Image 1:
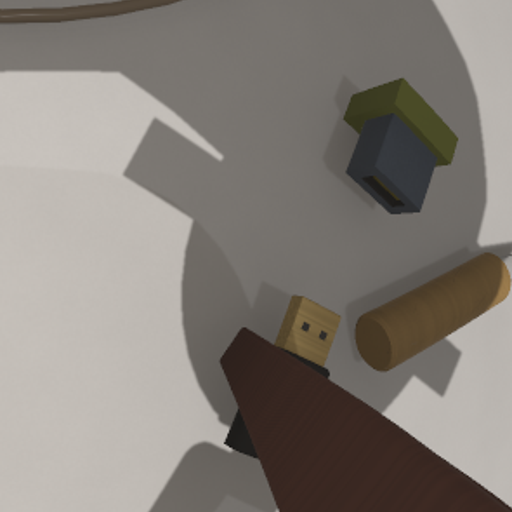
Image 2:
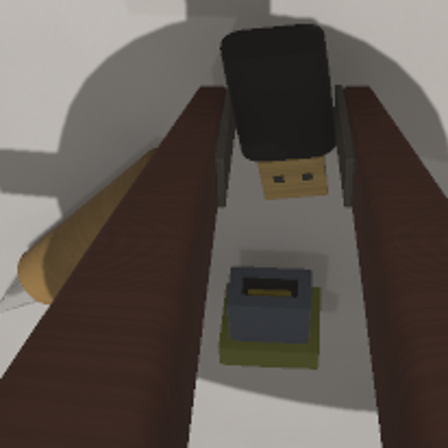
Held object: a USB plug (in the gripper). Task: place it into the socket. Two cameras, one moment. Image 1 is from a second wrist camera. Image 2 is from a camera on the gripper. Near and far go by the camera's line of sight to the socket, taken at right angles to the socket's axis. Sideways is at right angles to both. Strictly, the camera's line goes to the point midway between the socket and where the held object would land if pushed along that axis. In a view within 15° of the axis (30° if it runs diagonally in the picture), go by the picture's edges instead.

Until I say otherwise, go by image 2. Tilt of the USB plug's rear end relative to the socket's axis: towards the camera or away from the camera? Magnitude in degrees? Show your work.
Tip at (296, 190)
30 mm back along its center line: (276, 66)
If it were straight, that would be at (299, 67)
The difference has a component of 2.1 px away from the camera
At about 3.78 px/mm, that's 2.1 / 3.78 = 0.6 mm
Its rear end leans asin(0.6 / 30) = 1° that way, so its tip points towards the camera
So: 1 deg away
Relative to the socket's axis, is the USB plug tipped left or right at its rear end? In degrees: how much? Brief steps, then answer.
Tip at (296, 190)
30 mm back along its center line: (276, 66)
If it were straight, that would be at (299, 67)
The difference has a component of 23.2 px left
At about 6.09 px/mm, that's 23.2 / 6.09 = 3.8 mm
Its rear end leans asin(3.8 / 30) = 7° that way, so its tip points right
So: 7 deg left
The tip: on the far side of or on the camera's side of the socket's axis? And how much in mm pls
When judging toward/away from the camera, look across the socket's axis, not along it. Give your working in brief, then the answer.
Image 2: tip at (296, 190), socket at (270, 287)
Image 1: tip at (317, 305), socket at (383, 191)
Let g be the gap along the axis, d the offset away from image 2's camera, and s the offset to the right in image 2
s ≈ 5.3 mm
In image 2 it looks 18.6 mm out along the axis: 0.57 g + 0.82 d - 0.02 s = 18.6
In image 1 it looks 28.3 mm out along the axis: 0.89 g + 0.37 d - 0.27 s = 28.3
Solving: g = 33.6 mm, d = -0.6 mm
So: 0.6 mm to the camera's side
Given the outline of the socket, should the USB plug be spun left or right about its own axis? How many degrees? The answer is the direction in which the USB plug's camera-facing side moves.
3 deg left
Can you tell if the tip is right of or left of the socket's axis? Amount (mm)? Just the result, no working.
5.3 mm right
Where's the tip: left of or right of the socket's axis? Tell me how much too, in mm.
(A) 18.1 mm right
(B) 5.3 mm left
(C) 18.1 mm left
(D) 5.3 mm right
D
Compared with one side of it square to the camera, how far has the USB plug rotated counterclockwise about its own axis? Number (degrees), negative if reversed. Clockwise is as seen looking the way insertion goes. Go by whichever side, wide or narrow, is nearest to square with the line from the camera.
-6
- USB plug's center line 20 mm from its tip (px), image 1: (284, 392)
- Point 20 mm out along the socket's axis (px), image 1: (354, 264)
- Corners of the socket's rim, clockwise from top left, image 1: (360, 177), (374, 175), (405, 205), (391, 207)
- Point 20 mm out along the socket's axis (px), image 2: (269, 232)
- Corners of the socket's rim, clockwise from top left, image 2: (243, 276), (298, 279), (297, 297), (241, 294)
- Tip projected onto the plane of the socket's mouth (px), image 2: (293, 288)
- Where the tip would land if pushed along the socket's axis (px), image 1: (370, 178)
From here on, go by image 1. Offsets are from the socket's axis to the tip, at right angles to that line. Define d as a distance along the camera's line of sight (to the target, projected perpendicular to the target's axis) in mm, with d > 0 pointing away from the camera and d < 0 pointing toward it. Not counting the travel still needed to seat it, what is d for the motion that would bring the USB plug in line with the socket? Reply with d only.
3.3
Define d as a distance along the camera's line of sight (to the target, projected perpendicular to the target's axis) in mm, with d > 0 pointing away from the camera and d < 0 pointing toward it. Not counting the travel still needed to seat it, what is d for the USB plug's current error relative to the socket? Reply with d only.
-3.3
